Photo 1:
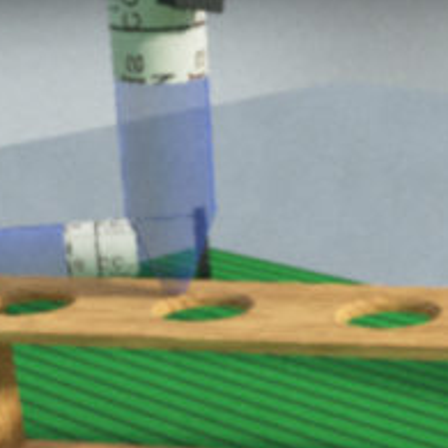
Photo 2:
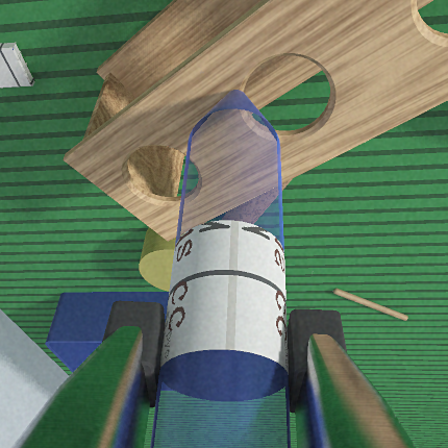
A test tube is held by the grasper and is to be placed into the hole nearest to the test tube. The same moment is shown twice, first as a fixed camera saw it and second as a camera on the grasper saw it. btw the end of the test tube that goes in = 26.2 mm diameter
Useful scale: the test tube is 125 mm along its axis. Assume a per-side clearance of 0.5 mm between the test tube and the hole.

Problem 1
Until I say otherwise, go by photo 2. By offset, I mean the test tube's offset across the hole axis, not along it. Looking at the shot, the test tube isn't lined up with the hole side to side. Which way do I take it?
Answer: Right
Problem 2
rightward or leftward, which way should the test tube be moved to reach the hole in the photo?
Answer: rightward
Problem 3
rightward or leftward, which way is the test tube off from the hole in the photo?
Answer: leftward
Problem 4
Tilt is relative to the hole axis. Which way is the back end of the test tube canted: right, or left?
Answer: It's canted right.
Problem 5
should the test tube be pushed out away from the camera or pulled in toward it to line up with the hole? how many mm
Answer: pushed out away from the camera, 0.7 mm
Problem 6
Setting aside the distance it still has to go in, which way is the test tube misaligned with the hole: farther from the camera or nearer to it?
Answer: Nearer
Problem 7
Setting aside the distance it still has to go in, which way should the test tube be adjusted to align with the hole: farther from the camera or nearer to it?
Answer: Farther
